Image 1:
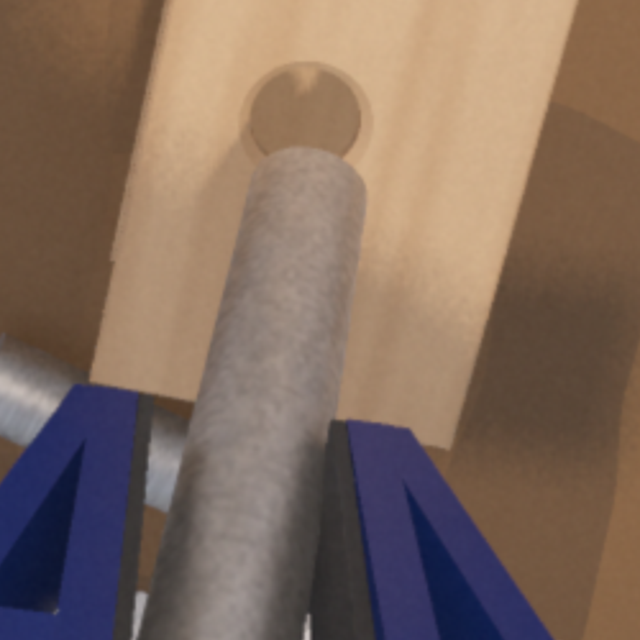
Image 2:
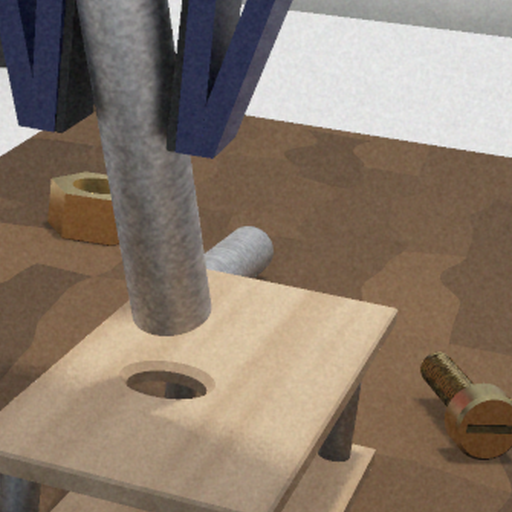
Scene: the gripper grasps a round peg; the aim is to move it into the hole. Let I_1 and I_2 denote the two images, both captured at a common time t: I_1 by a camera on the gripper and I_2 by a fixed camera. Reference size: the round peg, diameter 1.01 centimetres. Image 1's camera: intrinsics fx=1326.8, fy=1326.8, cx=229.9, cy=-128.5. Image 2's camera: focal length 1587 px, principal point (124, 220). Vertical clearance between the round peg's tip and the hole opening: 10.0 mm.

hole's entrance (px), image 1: (306, 124)
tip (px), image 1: (309, 191)
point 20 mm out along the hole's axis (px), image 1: (320, 229)
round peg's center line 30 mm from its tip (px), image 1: (245, 514)
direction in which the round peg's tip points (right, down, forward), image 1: [0.19, -0.52, 0.83]
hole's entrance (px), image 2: (167, 379)
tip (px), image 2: (171, 311)
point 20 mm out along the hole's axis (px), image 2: (184, 232)
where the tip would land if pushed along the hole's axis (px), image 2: (163, 384)
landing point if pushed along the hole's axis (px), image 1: (302, 142)

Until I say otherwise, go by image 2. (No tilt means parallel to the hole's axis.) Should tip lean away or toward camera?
toward

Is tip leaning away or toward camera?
away

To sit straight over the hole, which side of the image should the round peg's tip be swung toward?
Left

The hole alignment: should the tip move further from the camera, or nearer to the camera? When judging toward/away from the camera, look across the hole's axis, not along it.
further

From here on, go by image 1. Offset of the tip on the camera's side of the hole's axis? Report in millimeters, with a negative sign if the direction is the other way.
-2

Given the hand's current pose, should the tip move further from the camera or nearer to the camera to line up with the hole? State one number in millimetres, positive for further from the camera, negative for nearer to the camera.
-2
